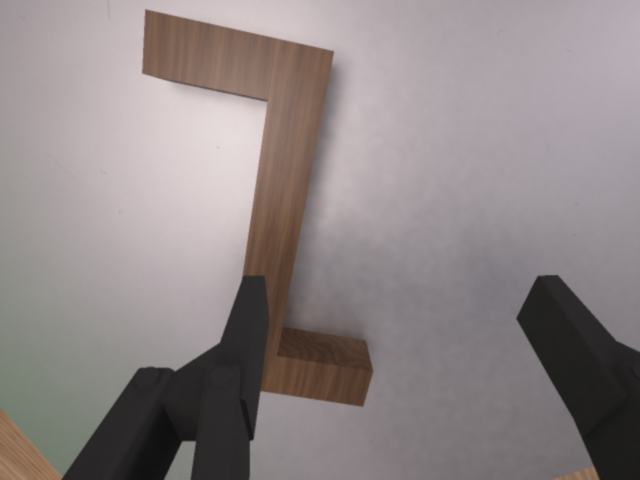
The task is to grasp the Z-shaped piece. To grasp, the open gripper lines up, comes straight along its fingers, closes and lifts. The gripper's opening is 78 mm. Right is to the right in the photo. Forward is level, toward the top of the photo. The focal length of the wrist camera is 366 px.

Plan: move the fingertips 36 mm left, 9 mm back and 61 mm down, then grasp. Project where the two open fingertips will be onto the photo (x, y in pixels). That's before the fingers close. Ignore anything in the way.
(207, 257) and (374, 257)

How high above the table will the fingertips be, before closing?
7 mm

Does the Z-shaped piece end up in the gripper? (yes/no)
yes
